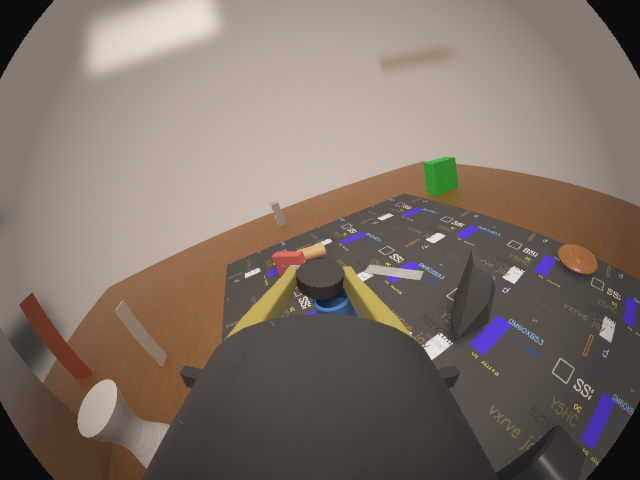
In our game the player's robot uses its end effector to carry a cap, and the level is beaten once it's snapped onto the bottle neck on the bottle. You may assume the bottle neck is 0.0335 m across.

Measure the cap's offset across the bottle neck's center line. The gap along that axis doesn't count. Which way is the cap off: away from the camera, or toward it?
away
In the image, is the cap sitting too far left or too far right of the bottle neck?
Left
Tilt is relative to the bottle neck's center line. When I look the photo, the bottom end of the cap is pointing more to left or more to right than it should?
left
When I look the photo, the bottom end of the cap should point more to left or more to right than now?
right
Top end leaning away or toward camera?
toward
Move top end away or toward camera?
away
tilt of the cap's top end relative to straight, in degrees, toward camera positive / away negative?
+7°
